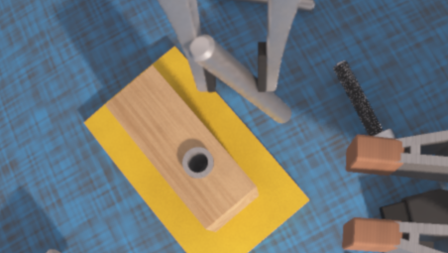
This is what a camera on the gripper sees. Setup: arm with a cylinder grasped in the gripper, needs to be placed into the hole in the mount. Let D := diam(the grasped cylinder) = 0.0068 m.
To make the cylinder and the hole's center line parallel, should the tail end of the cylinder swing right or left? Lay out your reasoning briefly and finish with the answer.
Bottom at [283, 114]
50 mm back along its center line: [226, 67]
If it were straight, that would be at [287, 62]
The difference has a component of 61.2 px left
At about 3.93 px/mm, that's 61.2 / 3.93 = 15.6 mm
Its tail end leans asin(15.6 / 50) = 18° that way, so its bottom points right
So: Right
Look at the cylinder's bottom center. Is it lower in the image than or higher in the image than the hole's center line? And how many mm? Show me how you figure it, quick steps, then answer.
Bottom at [283, 114], hole at [197, 162]
Gap along the axis ≈ 14.3 mm
Pushed straight in, it lands at [282, 124]
Its miss has a component of 37.2 px up in the image
Scale that way ≈ 2.6 px/mm
Offset = 37.2 / 2.6 = 14.3 mm
So: Higher, 14.3 mm
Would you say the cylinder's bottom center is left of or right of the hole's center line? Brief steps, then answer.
Bottom at [283, 114], hole at [197, 162]
Gap along the axis ≈ 14.3 mm
Pushed straight in, it lands at [282, 124]
Its miss has a component of 84.6 px right
Scale that way ≈ 2.66 px/mm
Offset = 84.6 / 2.66 = 31.8 mm
So: Right
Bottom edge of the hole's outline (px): [197, 172]
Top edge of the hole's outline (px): [197, 151]
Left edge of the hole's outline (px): [187, 162]
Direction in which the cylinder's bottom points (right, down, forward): [0.34, 0.06, 0.94]
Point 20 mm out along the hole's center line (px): [189, 152]
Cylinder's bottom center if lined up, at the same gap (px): [191, 155]
